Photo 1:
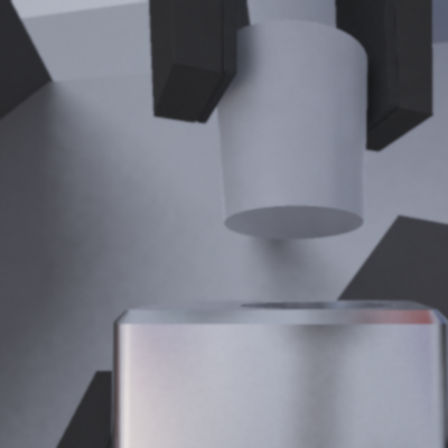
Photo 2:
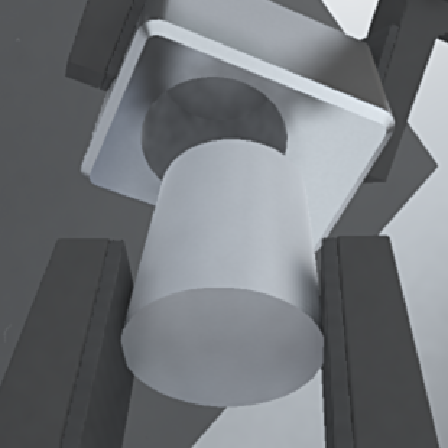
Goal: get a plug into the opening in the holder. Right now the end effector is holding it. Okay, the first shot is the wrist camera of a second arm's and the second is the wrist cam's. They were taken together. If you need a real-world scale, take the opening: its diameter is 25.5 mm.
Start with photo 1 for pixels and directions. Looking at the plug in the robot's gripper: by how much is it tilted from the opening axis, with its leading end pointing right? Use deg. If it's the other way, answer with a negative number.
1
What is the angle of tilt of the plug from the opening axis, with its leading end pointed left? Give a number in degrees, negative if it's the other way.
-1
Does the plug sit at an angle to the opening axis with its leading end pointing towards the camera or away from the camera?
Towards
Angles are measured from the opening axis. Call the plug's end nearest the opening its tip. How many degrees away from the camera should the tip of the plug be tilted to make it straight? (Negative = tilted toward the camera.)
9°
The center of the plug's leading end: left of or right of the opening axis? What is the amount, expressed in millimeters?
Left, 3.9 mm
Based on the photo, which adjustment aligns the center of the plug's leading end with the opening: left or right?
Right
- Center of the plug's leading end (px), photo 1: (294, 224)
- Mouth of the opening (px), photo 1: (317, 304)
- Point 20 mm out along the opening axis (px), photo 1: (317, 185)
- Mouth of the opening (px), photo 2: (214, 141)
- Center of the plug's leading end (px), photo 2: (234, 193)
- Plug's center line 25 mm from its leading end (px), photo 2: (225, 327)
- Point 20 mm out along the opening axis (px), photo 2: (209, 212)
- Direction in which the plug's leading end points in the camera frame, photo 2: [0.00, -0.61, 0.79]
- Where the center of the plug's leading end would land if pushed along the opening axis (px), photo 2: (235, 148)
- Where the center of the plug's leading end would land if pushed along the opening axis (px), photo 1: (294, 304)
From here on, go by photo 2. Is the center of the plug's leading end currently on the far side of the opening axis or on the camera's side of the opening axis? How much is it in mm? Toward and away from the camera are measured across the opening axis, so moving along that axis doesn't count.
Far side, 1.2 mm
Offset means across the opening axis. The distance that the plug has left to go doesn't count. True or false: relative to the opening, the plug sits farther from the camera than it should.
True
